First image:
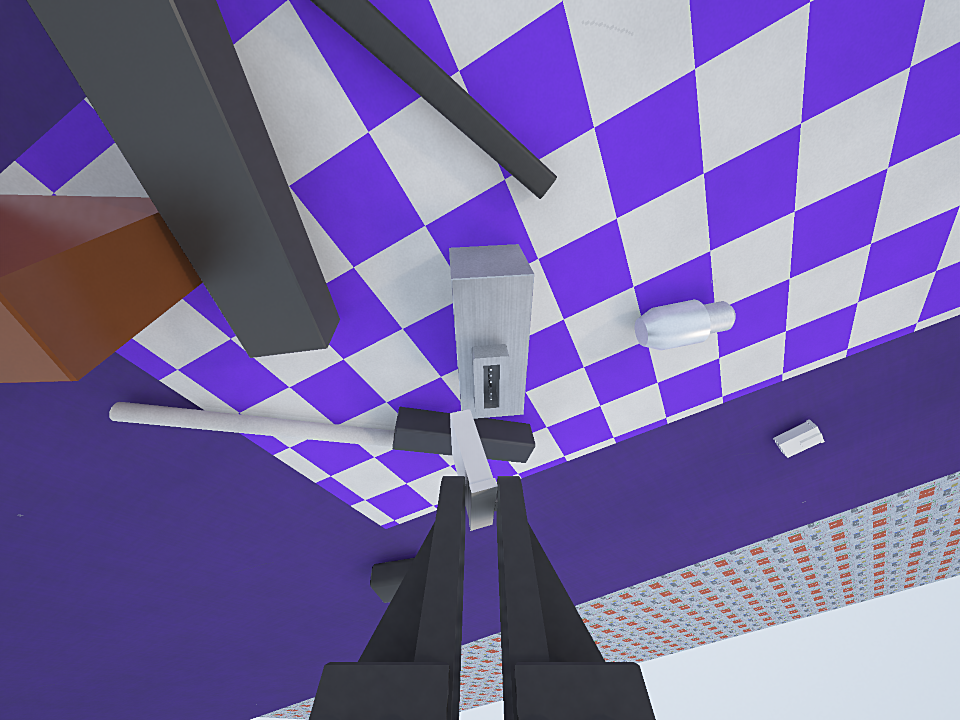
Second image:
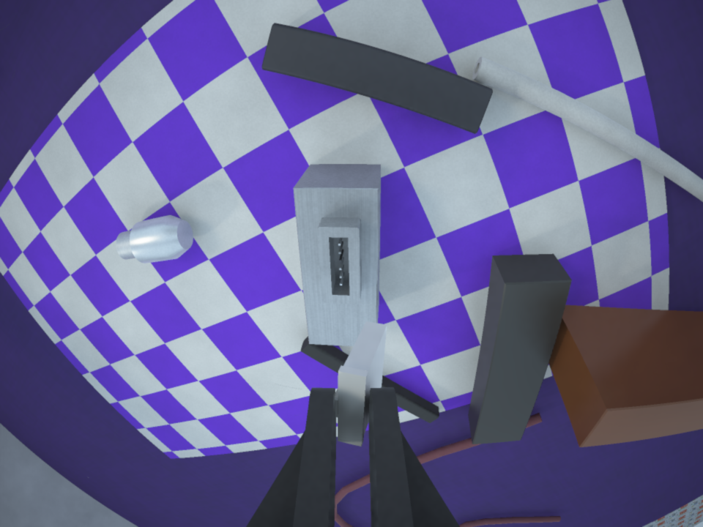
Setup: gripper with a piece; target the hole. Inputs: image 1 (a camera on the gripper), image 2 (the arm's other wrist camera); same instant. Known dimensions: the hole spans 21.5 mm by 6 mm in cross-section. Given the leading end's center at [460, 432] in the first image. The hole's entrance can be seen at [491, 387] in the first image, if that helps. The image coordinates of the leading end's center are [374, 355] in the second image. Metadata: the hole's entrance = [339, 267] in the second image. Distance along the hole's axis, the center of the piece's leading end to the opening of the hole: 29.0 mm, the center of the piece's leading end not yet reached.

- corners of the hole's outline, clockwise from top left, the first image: [483, 365], [500, 364], [499, 407], [484, 408]
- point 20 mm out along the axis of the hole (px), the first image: [498, 428]
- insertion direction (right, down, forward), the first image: [-0.09, -0.60, 0.79]
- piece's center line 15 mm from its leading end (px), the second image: [359, 390]
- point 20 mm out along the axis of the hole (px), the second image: [331, 304]
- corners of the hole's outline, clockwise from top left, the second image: [328, 237], [348, 237], [349, 295], [331, 294]
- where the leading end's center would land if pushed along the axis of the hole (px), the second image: [378, 294]
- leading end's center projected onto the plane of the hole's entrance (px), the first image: [456, 369]

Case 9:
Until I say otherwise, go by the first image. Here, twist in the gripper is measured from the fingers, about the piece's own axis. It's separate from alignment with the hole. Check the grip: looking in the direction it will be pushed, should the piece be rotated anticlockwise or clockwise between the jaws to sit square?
It should be rotated anticlockwise between the jaws.

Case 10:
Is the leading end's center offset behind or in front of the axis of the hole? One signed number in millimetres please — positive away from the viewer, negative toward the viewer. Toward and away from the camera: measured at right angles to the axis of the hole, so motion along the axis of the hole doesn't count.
-10.7

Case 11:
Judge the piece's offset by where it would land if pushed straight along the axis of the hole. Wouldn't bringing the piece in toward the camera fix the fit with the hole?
No

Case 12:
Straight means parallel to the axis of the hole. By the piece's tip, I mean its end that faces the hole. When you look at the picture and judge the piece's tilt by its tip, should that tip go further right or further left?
The tip should go further right.

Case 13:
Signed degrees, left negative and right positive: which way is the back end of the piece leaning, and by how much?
+10°

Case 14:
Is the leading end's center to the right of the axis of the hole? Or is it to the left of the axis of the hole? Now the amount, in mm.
11.9 mm left

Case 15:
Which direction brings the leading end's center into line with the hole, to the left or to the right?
right

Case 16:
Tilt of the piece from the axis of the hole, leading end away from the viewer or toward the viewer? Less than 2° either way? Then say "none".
toward
